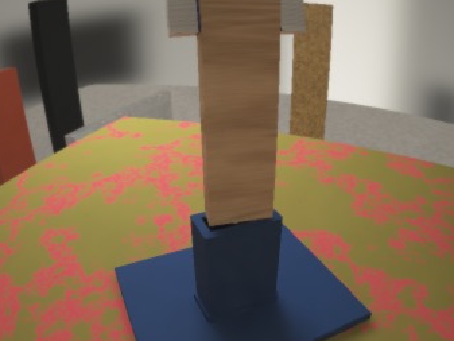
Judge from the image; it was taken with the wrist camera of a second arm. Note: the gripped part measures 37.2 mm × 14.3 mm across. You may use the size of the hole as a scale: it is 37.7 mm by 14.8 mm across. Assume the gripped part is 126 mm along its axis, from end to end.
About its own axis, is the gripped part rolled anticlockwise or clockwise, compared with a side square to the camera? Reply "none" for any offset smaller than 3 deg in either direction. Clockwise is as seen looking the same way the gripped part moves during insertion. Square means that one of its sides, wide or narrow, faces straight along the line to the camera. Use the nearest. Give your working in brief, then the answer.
Across its bottom, its midline runs from (209,220) to (266,212)
Square to the camera, that would run from (209,216) to (268,216)
So it's rolled about 15° anticlockwise
Final answer: Anticlockwise

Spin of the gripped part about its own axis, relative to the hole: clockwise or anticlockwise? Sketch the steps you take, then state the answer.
Across its bottom, its midline runs from (209,220) to (266,212)
Matched to the hole, that would run from (211,223) to (264,210)
So it's rolled about 11° clockwise
Final answer: Clockwise

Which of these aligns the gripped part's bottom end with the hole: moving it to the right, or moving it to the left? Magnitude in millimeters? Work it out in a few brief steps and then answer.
Bottom at (238,216), hole at (236,216)
Gap along the axis ≈ 0.1 mm
Pushed straight in, it lands at (238,217)
Its miss has a component of 2.5 px to the right
Scale that way ≈ 1.7 px/mm
Offset = 2.5 / 1.7 = 1.5 mm
Final answer: Left, 1.5 mm

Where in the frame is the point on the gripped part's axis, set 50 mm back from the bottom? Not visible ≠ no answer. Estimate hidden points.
(238,136)

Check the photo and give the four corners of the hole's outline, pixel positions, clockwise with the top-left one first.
(201,217), (258,204), (270,215), (211,230)

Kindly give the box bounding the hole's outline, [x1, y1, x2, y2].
[201, 204, 270, 230]

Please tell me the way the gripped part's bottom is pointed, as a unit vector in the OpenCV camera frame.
[0.02, 0.82, 0.58]

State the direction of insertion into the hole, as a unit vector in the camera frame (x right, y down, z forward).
[0.02, 0.82, 0.58]

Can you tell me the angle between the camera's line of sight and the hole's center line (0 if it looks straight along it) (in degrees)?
57 deg

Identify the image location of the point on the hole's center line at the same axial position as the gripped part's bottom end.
(236,216)

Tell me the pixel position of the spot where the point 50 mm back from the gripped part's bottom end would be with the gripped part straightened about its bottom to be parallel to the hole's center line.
(238,136)
